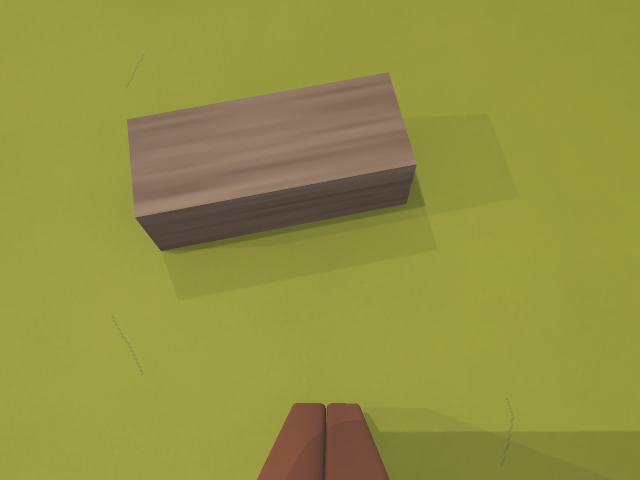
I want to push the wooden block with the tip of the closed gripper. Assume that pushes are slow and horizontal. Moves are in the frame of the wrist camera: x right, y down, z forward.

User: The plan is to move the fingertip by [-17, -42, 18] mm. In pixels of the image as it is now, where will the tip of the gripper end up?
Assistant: [239, 190]

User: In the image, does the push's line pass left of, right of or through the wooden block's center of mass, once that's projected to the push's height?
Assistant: Left of it

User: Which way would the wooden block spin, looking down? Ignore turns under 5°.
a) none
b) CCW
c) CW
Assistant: c
